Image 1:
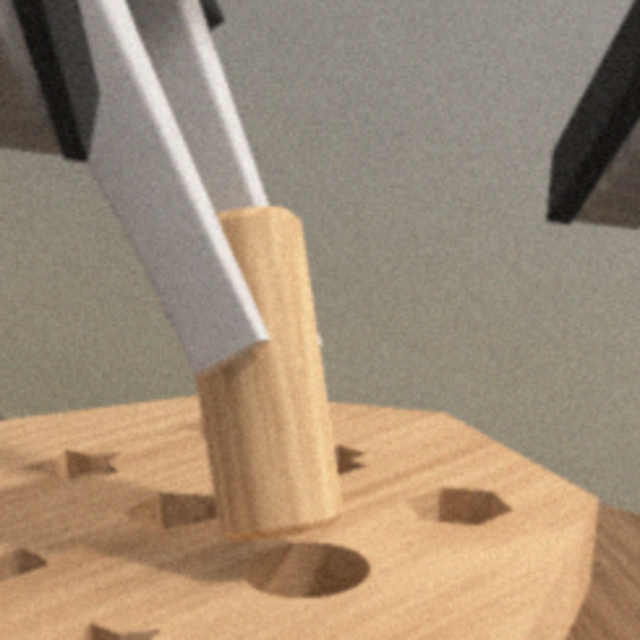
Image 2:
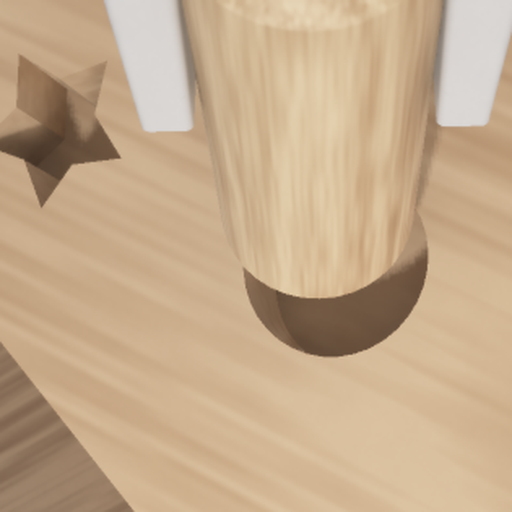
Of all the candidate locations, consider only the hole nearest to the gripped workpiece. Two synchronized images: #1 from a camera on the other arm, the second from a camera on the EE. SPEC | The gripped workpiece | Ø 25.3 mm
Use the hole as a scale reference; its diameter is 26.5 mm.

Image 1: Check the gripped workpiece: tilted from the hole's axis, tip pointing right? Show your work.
Tip at (282, 531)
50 mm back along its center line: (244, 281)
If it were straight, that would be at (273, 278)
The difference has a component of 31.0 px left
At about 5.29 px/mm, that's 31.0 / 5.29 = 5.9 mm
Its rear end leans asin(5.9 / 50) = 7° that way, so its tip points right
Answer: yes
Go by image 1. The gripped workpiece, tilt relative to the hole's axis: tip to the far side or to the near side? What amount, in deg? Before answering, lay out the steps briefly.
If it were straight, the gripped workpiece would be seen about 67° from end-on
It's seen about 85° from end-on
Its rear end leans 85 - 67 = 18° to the far side, so its tip points to the near side
Answer: near side, 18°
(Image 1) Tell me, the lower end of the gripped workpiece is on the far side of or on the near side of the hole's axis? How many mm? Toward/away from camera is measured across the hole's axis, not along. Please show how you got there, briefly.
Image 1: tip at (282, 531), hole at (305, 568)
Image 2: tip at (317, 214), hole at (334, 261)
Let g be the gap along the axis, d the offset away from image 1's camera, and s the offset to the right in image 1
s ≈ -4.3 mm
In image 1 it looks 7.7 mm out along the axis: 0.9 g + 0.43 d + 0.01 s = 7.7
In image 2 it looks -3.4 mm across the axis (down is positive): -0.88 d + 0.48 s = -3.4
Solving: g = 7.9 mm, d = 1.5 mm
Answer: far side, 1.5 mm
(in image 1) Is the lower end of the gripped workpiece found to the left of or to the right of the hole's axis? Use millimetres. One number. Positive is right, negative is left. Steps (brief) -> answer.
Tip at (282, 531), hole at (305, 568)
Gap along the axis ≈ 7.8 mm
Pushed straight in, it lands at (284, 566)
Its miss has a component of 21.1 px left
Scale that way ≈ 4.87 px/mm
Offset = 21.1 / 4.87 = 4.3 mm
Answer: -4.3
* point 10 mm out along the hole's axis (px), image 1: (304, 523)
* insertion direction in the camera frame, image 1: [0.05, 0.91, 0.42]
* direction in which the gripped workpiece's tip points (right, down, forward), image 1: [0.15, 0.98, 0.12]
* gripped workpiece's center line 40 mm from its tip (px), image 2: (313, 34)
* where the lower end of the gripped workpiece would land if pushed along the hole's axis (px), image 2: (332, 228)
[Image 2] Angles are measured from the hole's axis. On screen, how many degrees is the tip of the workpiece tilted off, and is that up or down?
13°, down
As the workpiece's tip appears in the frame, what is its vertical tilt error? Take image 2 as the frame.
Tip tilted down
